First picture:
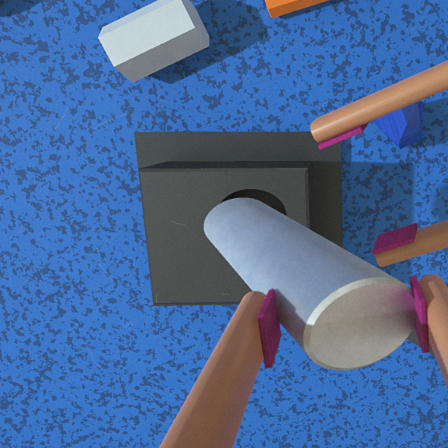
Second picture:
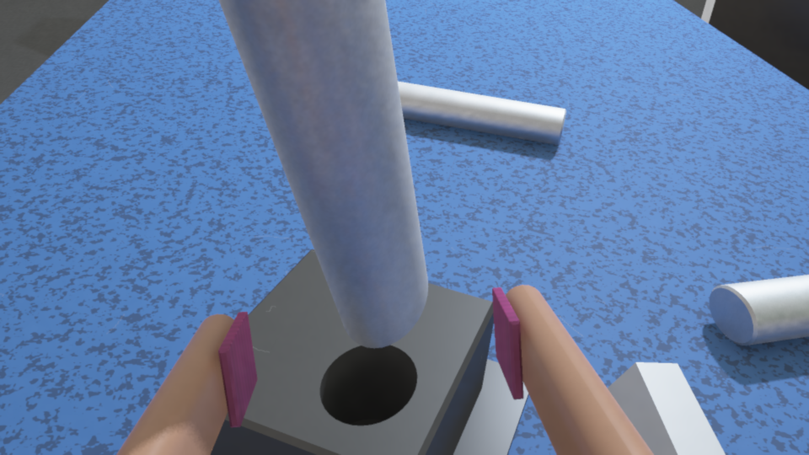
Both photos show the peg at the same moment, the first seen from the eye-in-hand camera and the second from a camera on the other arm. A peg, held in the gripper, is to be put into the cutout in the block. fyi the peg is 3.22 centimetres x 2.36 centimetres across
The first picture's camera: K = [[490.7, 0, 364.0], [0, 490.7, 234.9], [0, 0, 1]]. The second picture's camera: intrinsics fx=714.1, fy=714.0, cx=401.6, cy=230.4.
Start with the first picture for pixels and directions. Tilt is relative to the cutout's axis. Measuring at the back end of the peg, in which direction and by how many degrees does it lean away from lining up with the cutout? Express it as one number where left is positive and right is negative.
-26°
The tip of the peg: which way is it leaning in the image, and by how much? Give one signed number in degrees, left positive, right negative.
26°
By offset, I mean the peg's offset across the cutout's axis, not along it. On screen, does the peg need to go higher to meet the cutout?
No
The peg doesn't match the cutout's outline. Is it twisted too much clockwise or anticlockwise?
anticlockwise
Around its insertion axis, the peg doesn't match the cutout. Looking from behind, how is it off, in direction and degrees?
Counter-clockwise by 5°
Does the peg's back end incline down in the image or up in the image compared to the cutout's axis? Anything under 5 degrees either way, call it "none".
none
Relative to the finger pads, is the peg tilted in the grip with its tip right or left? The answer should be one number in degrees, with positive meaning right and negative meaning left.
-25
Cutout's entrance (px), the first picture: (252, 214)
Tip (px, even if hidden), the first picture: (238, 222)
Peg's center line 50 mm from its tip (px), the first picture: (271, 248)
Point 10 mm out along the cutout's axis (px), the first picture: (248, 218)
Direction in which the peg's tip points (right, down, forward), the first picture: [-0.47, -0.22, 0.86]
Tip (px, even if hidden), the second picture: (385, 297)
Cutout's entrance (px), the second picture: (369, 381)
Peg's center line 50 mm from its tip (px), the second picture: (356, 187)
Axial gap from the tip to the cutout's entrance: 33.3 mm
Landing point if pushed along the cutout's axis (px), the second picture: (378, 385)
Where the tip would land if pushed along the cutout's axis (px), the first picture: (251, 209)
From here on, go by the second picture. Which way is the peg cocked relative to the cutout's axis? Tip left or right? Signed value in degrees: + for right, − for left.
10
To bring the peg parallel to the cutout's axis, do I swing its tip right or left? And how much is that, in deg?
Left, 10 degrees
